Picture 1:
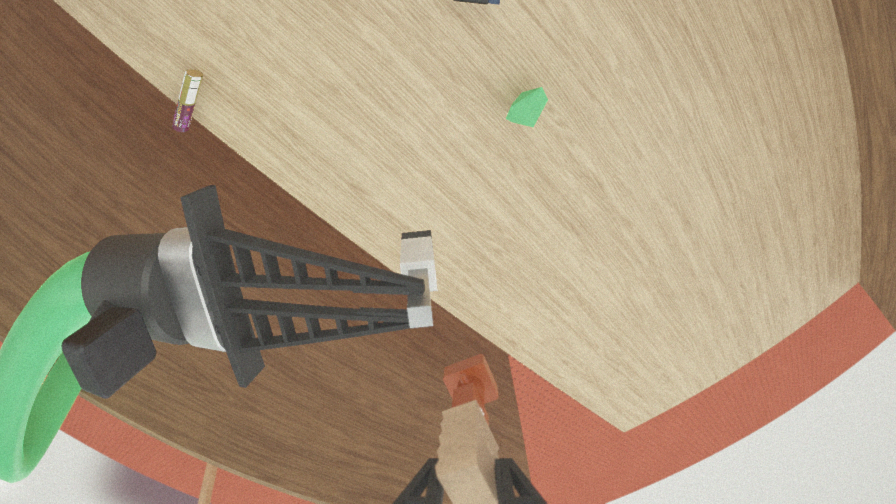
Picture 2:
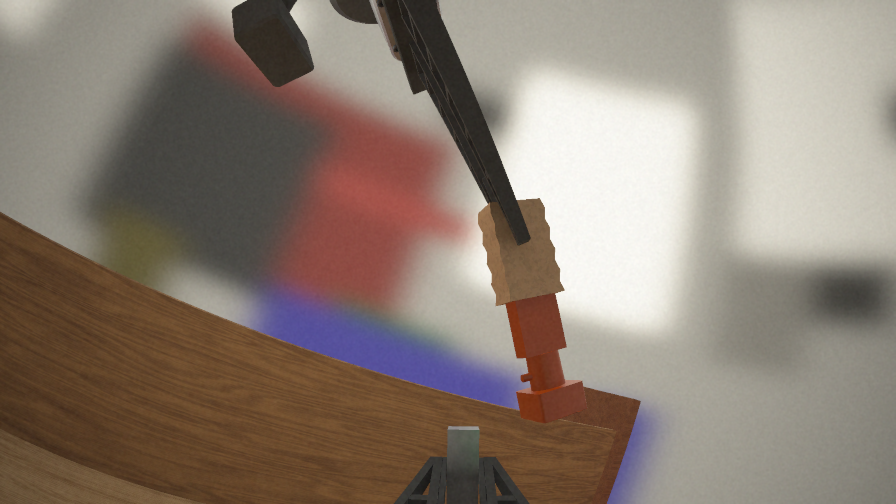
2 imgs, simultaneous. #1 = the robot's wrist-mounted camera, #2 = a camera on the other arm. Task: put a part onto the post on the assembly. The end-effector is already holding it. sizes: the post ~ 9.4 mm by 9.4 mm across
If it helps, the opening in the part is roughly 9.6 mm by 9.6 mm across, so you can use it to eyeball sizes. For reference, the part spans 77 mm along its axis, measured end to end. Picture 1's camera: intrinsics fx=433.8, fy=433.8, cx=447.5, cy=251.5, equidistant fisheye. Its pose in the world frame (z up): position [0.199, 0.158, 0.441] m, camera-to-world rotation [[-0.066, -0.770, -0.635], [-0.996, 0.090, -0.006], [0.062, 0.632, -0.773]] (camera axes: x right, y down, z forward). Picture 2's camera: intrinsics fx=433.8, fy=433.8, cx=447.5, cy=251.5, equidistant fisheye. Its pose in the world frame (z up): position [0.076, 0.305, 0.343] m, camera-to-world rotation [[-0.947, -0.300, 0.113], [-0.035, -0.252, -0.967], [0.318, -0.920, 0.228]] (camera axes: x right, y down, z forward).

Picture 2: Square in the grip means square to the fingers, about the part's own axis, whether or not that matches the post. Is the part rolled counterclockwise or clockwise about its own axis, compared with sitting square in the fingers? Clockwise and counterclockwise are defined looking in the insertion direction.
Counterclockwise

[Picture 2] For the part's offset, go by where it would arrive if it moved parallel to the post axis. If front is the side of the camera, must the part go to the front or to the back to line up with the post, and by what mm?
To the front, 22 mm.

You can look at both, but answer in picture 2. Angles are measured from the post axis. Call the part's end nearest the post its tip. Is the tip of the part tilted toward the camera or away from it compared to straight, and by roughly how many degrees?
Away from the camera, 7.4°

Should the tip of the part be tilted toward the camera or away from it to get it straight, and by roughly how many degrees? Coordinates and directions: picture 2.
Toward the camera, 7.4°

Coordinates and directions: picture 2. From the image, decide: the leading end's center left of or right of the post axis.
Right

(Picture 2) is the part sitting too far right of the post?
yes

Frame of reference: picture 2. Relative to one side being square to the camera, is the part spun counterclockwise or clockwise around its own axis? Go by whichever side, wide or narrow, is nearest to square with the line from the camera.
Counterclockwise

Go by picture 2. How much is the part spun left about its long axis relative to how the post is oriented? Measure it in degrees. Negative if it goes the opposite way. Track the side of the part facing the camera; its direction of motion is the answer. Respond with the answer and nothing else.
-18.4

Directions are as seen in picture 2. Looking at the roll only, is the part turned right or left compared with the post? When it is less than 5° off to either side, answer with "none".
Right

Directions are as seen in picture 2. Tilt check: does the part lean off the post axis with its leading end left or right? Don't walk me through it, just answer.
Right

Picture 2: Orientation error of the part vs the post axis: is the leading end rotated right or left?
Right

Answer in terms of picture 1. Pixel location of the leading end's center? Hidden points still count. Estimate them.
x=470, y=377

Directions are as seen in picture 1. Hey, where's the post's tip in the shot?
x=420, y=317

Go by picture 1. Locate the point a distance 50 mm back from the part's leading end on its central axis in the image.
x=470, y=443

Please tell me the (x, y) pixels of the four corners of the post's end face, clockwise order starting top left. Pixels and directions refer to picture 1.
x=407, y=308, x=430, y=305, x=432, y=325, x=410, y=328

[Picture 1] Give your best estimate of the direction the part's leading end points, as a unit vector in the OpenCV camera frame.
[0.05, -0.17, 0.98]

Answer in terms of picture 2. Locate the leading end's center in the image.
x=553, y=413

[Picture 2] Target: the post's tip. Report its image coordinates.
x=463, y=428

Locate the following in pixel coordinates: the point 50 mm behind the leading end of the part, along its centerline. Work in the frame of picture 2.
x=525, y=276

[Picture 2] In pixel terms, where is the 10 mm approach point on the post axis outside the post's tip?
x=463, y=396

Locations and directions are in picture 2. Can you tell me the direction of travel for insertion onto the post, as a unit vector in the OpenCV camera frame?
[-0.01, 0.96, -0.29]

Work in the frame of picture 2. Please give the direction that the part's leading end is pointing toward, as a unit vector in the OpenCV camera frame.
[0.19, 0.96, -0.19]

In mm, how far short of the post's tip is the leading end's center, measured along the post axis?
2 mm

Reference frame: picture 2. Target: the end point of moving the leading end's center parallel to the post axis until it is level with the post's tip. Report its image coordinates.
x=553, y=420

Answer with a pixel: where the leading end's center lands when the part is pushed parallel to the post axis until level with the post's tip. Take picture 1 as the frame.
x=470, y=374
